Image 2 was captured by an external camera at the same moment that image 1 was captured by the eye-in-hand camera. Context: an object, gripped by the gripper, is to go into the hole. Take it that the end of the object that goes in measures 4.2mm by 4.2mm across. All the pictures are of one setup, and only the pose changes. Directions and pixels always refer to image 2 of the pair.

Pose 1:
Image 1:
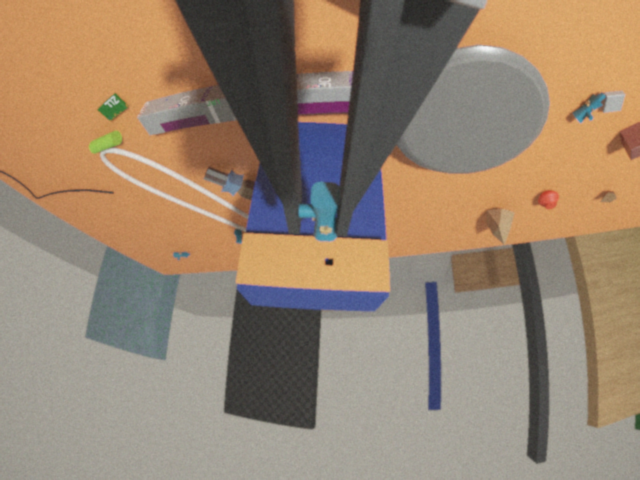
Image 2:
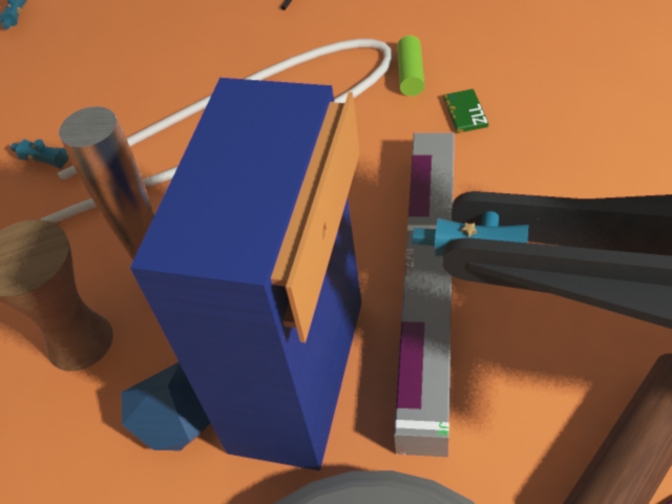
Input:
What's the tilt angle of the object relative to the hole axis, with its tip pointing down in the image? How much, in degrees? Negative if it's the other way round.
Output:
2

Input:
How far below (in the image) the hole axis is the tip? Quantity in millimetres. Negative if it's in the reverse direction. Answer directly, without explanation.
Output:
-1.8

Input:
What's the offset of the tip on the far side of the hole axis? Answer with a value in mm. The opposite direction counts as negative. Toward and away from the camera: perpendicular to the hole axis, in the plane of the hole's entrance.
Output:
2.3

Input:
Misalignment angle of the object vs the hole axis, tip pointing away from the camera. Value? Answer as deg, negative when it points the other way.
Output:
0
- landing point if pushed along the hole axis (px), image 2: (326,226)
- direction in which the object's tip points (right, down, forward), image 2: [-0.97, -0.08, 0.21]

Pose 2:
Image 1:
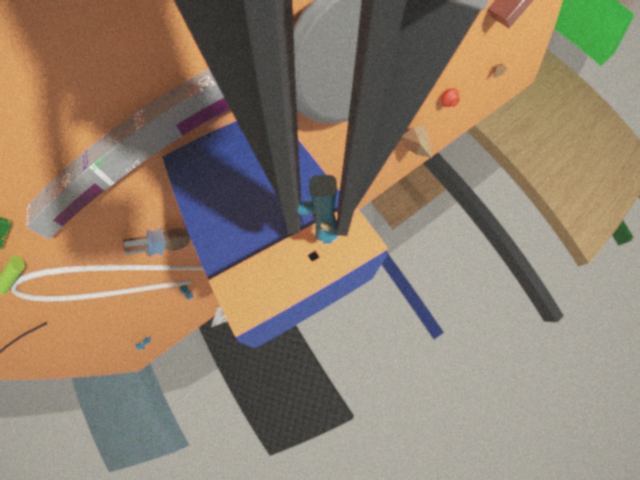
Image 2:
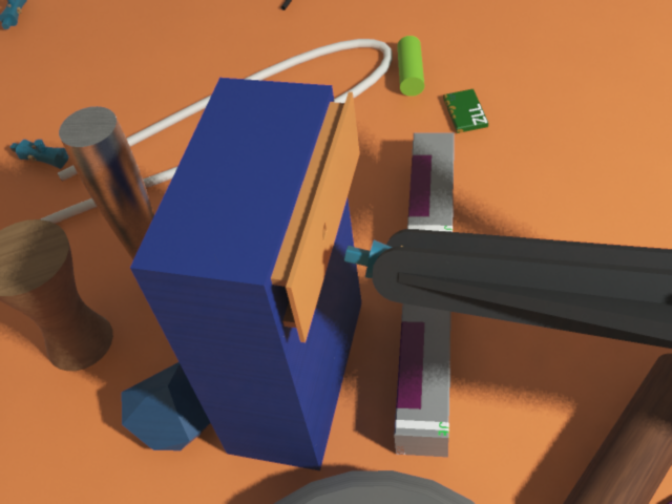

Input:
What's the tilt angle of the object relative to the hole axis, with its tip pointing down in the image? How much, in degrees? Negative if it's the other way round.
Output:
-7

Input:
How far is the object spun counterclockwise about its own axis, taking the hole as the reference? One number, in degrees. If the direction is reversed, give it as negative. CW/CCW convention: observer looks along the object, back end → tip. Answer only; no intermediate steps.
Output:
-30

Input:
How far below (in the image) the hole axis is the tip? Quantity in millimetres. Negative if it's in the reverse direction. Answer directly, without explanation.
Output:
6.0

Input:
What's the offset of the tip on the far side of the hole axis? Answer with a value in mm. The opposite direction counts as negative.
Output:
-4.5

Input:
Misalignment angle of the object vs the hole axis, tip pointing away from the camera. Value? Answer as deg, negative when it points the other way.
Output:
-8
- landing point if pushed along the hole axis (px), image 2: (319,250)
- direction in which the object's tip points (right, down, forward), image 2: [-0.97, -0.23, 0.07]

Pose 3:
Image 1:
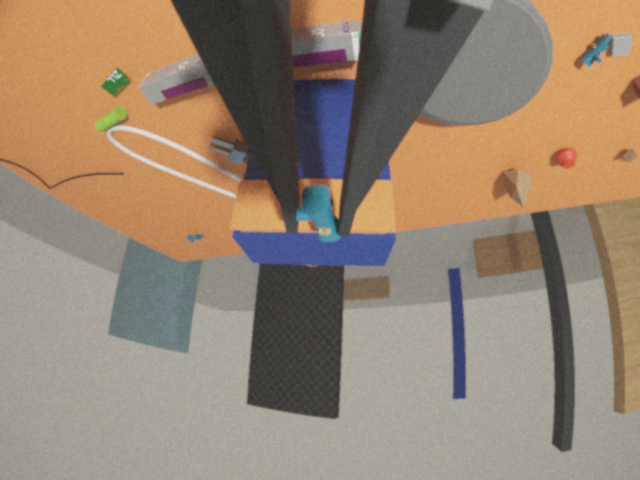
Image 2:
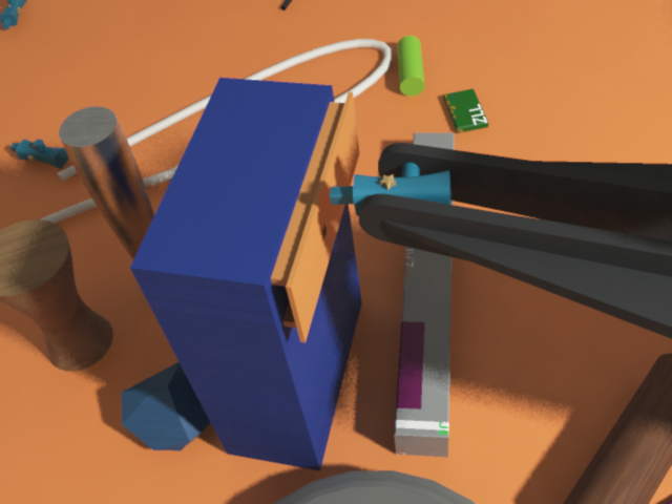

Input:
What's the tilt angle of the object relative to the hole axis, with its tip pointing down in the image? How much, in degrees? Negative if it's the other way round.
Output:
8

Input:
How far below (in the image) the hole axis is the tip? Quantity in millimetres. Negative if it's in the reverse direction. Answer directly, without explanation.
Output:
-11.1

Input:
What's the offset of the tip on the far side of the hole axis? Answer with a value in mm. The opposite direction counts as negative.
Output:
-17.7

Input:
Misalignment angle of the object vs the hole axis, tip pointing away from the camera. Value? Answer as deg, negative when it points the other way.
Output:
-3
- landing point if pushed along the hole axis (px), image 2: (314,194)
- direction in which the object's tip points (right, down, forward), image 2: [-0.98, 0.02, 0.17]

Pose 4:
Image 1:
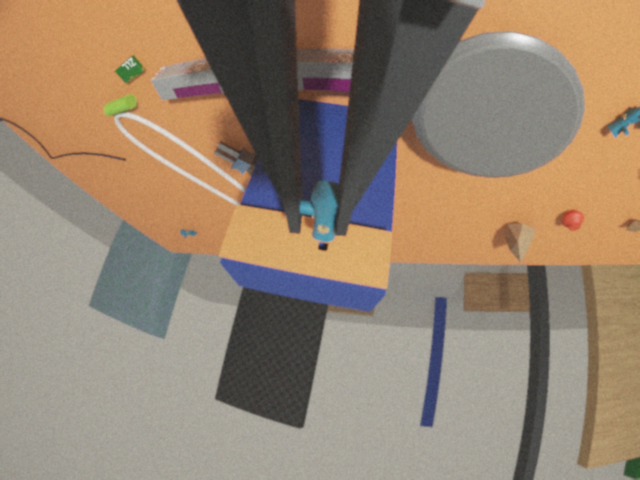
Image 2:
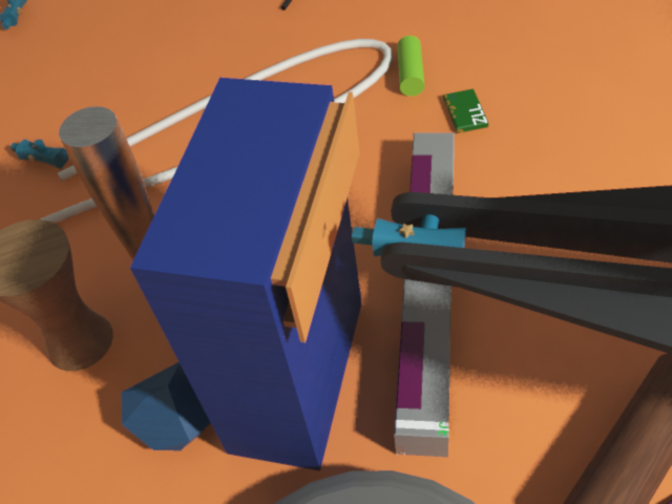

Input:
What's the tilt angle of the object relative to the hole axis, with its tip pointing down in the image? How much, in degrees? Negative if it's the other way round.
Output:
0

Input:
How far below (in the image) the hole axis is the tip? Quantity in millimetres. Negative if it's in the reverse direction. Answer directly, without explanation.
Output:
0.0

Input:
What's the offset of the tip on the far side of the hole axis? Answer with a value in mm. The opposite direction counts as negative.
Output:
0.0

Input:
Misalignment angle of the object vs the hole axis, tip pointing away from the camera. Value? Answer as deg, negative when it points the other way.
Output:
0
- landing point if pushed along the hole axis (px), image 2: (324,231)
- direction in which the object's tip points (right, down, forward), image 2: [-0.97, -0.12, 0.22]
